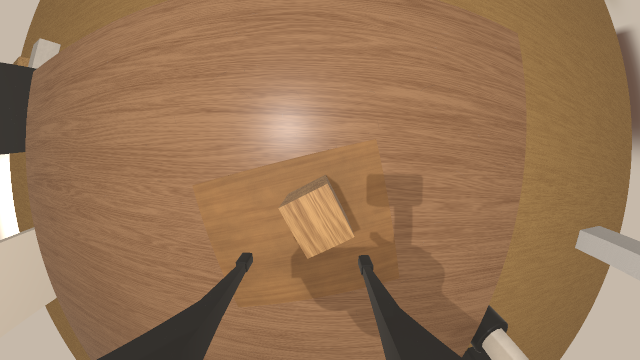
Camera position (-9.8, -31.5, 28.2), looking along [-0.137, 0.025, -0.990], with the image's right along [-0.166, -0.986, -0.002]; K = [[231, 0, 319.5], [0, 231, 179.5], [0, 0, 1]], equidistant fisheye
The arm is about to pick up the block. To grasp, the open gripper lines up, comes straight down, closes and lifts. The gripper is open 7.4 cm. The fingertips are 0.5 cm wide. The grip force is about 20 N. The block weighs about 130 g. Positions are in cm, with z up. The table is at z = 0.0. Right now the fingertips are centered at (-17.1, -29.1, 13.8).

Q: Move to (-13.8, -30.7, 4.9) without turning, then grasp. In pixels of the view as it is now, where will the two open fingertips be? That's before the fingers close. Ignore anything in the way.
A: (283, 187) and (355, 188)

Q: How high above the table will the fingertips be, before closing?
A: 4.9 cm

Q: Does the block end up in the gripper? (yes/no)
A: no

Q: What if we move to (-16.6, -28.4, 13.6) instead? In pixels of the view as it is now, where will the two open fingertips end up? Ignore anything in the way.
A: (242, 250) and (346, 253)

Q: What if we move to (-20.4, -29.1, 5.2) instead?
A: (281, 248) and (349, 249)

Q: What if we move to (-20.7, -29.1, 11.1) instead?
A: (272, 279) and (357, 280)

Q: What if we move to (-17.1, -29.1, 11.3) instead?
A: (261, 243) and (353, 245)
